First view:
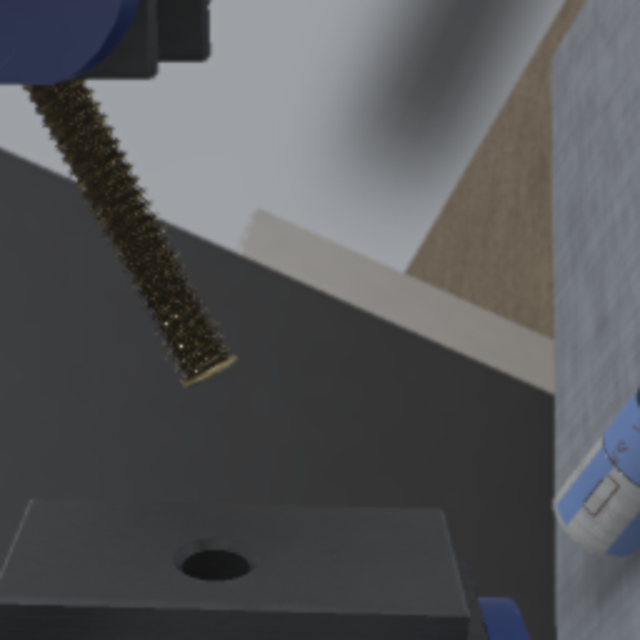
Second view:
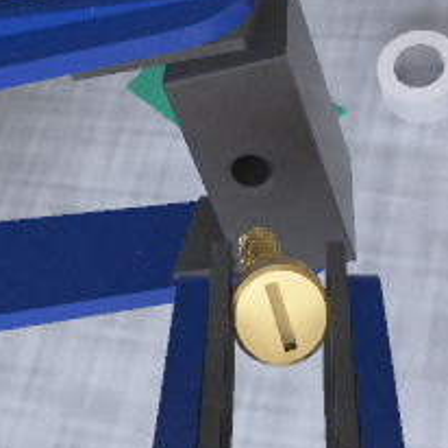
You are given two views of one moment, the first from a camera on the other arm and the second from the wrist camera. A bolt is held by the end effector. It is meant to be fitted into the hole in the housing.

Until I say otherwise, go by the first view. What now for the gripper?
Tilt the bolt's back end 28° to the right and 17° nearer to the camera, pivoting on its tip. Shift the bolt 2 mm nearer to the camera. Then push it straight in.
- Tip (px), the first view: [210, 374]
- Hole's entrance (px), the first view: [215, 558]
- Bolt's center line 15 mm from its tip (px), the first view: [136, 234]
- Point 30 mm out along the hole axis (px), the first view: [216, 264]
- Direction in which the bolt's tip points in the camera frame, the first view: [0.47, 0.88, 0.04]
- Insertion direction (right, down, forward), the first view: [-0.01, 0.94, 0.34]
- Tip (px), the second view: [258, 245]
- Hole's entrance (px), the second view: [250, 174]
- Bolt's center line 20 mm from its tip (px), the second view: [266, 272]
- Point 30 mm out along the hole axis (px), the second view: [241, 307]
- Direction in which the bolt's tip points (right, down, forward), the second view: [-0.09, 0.02, 1.00]
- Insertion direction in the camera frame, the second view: [0.00, -0.52, 0.86]
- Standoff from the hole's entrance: 18 mm
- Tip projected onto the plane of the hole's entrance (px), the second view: [262, 168]
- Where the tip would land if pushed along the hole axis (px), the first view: [210, 547]
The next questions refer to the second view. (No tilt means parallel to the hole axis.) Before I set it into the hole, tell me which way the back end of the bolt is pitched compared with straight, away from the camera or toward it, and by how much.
Toward the camera by 33°
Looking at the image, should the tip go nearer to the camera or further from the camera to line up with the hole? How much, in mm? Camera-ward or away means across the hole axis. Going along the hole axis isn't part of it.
1 mm further
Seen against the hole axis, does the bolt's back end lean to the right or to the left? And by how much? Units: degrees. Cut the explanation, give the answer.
4° right
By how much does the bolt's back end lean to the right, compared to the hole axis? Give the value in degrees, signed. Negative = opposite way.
+4
